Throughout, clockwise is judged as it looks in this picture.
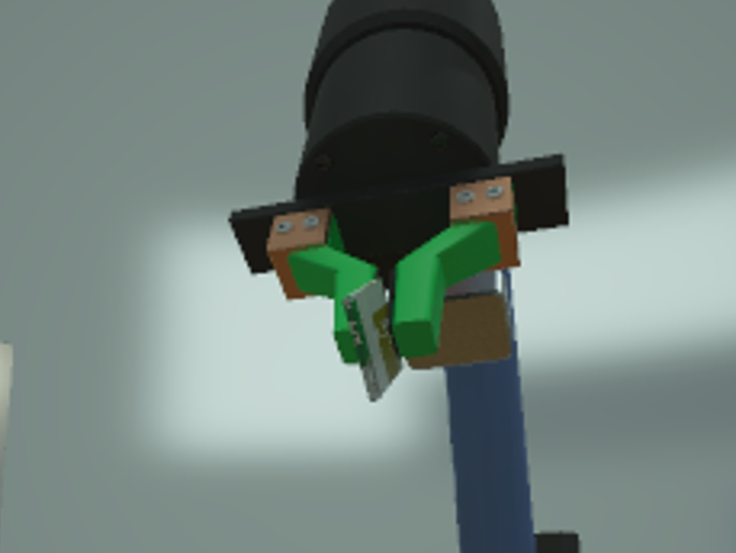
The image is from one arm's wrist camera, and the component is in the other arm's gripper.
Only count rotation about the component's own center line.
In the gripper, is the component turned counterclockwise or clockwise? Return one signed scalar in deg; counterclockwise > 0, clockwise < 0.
5.7
